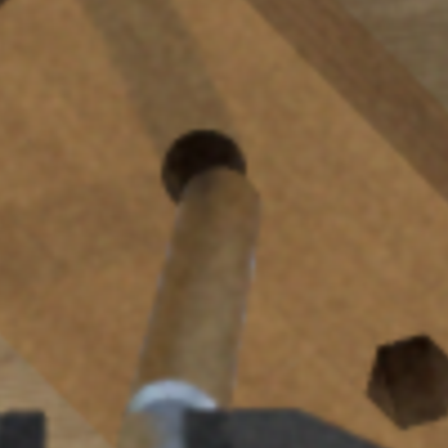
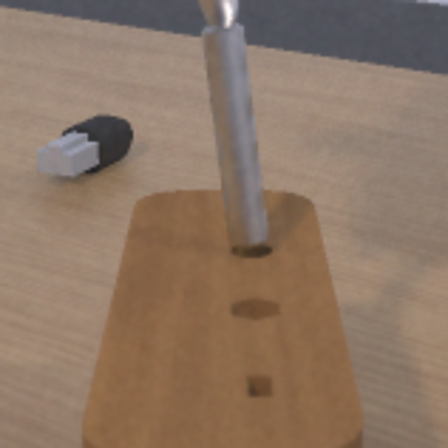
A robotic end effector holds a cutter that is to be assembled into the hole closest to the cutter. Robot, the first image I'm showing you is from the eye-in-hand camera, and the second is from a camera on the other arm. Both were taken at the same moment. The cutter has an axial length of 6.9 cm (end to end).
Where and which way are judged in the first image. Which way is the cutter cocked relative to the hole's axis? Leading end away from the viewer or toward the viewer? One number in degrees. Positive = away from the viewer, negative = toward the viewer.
-0.9
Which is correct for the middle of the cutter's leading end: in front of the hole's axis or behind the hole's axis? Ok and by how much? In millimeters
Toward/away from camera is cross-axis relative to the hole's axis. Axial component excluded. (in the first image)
behind, 1.8 mm
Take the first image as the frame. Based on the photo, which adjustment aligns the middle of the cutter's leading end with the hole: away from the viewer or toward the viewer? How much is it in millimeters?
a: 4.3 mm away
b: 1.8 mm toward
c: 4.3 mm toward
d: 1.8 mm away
b
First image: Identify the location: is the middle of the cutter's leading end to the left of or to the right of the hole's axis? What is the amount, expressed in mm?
right, 0.9 mm
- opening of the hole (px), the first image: (204, 172)
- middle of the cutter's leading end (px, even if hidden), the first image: (222, 205)
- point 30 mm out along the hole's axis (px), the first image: (231, 363)
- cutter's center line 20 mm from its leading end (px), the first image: (192, 341)
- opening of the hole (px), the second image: (251, 250)
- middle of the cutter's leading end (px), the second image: (249, 243)
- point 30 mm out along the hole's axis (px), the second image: (254, 46)
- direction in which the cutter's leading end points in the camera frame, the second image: [0.10, 0.97, 0.20]
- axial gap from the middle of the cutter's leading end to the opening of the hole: 1.9 mm
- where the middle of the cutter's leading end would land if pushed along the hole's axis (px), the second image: (249, 255)
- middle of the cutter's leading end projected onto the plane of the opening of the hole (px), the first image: (220, 195)
